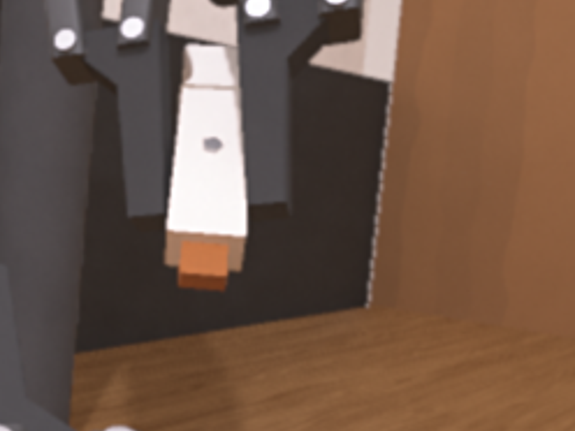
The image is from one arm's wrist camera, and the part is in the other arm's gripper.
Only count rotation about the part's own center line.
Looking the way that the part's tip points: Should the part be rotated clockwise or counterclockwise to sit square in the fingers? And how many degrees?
14 degrees clockwise
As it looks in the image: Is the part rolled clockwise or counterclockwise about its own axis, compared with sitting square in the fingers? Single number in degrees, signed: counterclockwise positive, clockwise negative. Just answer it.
-14
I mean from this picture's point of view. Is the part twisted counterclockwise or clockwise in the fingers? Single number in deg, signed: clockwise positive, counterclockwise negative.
14
